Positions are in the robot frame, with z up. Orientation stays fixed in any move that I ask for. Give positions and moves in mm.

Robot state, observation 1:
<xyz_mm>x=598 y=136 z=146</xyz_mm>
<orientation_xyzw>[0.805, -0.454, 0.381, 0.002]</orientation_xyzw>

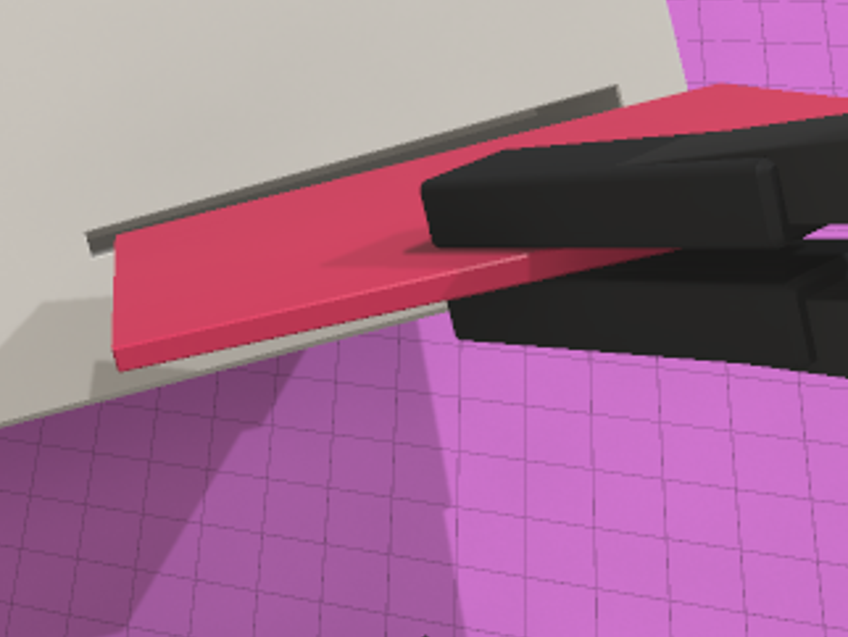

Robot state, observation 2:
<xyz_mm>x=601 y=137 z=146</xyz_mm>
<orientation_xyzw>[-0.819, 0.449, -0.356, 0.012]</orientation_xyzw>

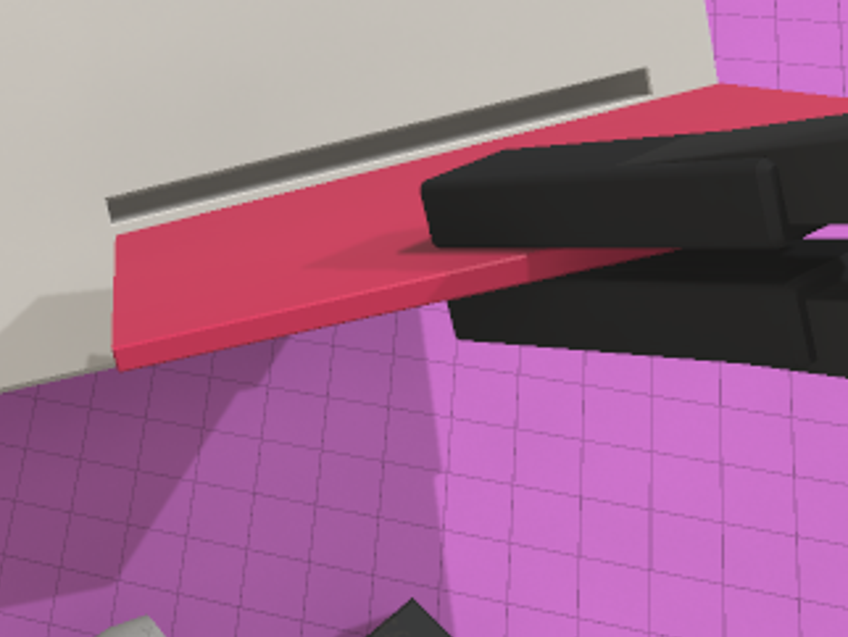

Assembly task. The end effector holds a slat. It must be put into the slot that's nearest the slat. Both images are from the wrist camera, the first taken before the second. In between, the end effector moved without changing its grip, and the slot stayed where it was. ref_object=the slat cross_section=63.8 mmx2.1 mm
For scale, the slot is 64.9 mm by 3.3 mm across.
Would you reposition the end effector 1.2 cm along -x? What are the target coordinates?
x=589 y=137 z=146
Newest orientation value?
[-0.819, 0.449, -0.356, 0.012]
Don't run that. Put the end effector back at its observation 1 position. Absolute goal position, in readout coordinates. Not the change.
x=598 y=136 z=146
